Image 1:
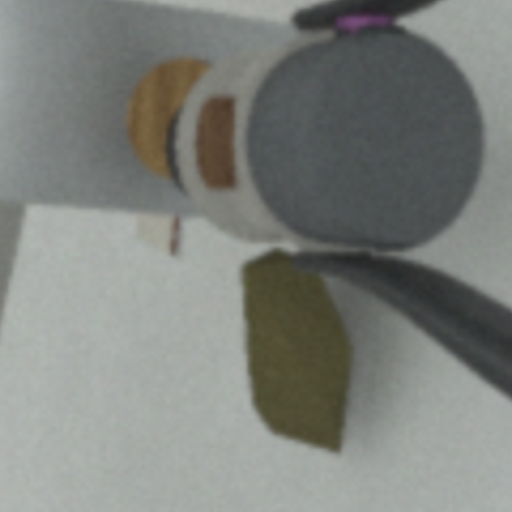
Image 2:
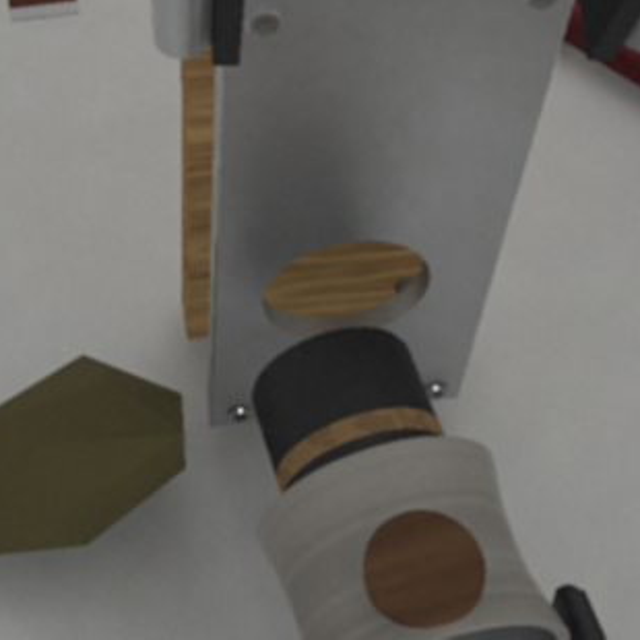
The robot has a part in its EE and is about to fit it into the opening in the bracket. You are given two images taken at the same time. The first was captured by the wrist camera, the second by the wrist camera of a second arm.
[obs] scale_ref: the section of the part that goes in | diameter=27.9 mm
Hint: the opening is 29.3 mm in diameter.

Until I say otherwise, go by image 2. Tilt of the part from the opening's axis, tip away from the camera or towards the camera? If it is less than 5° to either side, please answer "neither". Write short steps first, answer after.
If it were straight, the part would be seen about 61° from end-on
It's seen about 62° from end-on
Its back end leans 62 - 61 = 1° away from the camera, so its tip points towards the camera
Final answer: neither
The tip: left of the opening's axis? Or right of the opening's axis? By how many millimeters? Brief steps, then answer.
Tip at (328, 372), opening at (346, 291)
Gap along the axis ≈ 12.6 mm
Pushed straight in, it lands at (314, 309)
Its miss has a component of 34.8 px left
Scale that way ≈ 5.8 px/mm
Offset = 34.8 / 5.8 = 6.0 mm
Final answer: 6.0 mm left
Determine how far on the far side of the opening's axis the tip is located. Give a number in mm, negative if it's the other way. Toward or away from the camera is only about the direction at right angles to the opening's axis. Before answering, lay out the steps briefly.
Image 2: tip at (328, 372), opening at (346, 291)
Image 1: tip at (221, 148), opening at (186, 119)
Let g be the gap along the axis, d the offset away from image 2's camera, and s the offset to the right in image 2
s ≈ -6.0 mm
In image 2 it looks 12.4 mm out along the axis: 0.84 g + 0.53 d + 0.01 s = 12.4
In image 1 it looks 9.0 mm out along the axis: 0.34 g + 0.9 d - 0.26 s = 9.0
Solving: g = 12.6 mm, d = 3.5 mm
Final answer: 3.5
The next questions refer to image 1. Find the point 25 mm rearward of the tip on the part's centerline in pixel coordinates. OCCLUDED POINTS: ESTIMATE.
(269, 146)
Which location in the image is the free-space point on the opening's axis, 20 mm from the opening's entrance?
(217, 126)
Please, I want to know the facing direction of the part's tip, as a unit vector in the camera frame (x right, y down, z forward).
[-0.34, 0.00, 0.94]
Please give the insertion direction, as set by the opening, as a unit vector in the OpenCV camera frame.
[-0.32, -0.12, 0.94]
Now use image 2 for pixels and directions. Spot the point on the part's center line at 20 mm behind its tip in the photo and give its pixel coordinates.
(367, 477)
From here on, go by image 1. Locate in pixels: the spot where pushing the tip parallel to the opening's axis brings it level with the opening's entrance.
(201, 143)
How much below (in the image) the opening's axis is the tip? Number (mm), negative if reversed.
4.7
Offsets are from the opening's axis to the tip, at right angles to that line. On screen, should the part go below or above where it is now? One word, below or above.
above
